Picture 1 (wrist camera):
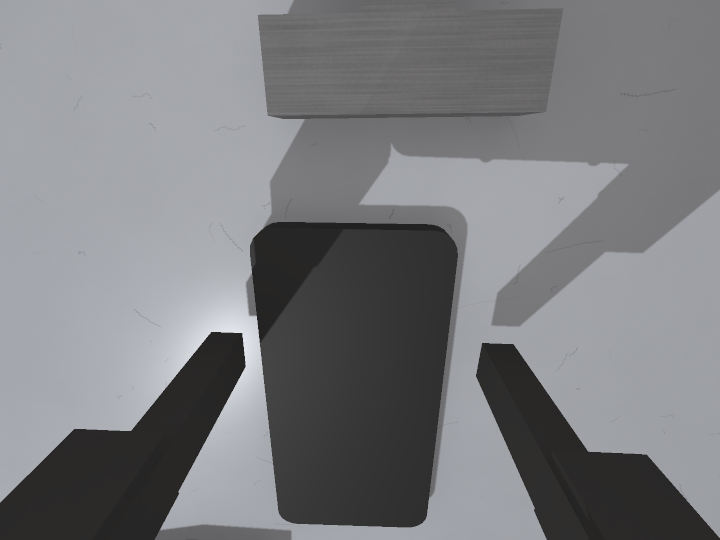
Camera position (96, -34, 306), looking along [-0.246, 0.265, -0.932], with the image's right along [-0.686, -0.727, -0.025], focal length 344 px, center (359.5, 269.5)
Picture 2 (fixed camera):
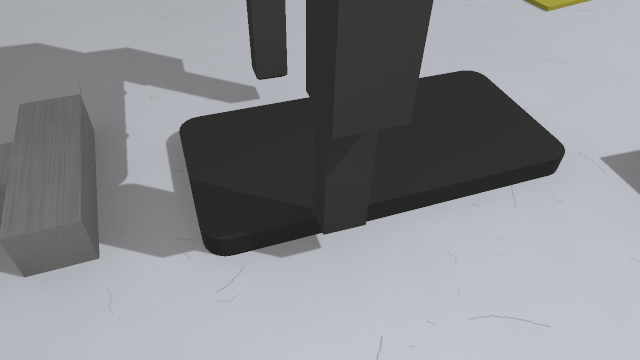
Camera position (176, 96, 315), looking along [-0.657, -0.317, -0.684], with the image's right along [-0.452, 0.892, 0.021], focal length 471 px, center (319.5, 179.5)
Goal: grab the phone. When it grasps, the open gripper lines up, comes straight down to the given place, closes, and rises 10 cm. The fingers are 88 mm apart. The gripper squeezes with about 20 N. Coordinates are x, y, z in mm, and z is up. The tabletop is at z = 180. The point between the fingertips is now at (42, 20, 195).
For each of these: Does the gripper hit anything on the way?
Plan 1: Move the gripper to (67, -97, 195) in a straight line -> Yes.
